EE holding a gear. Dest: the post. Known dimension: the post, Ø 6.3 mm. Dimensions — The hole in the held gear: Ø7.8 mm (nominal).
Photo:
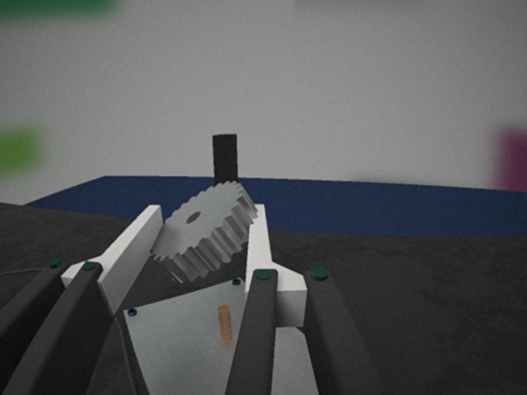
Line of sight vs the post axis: 52 degrees
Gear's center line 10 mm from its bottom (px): (197, 222)
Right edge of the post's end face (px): (229, 308)
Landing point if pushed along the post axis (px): (218, 308)

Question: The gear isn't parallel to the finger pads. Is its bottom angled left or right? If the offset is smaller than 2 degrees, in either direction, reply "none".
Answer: Right

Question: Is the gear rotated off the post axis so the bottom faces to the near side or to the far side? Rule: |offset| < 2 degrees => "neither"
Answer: Far side

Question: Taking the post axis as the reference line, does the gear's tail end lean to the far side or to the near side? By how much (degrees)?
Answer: 7 degrees to the near side

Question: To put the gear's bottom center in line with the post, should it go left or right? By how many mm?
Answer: 3 mm right

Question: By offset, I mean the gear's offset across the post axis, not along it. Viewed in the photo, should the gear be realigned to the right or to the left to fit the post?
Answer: Right
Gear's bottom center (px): (210, 238)
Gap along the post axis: 39 mm
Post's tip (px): (223, 308)
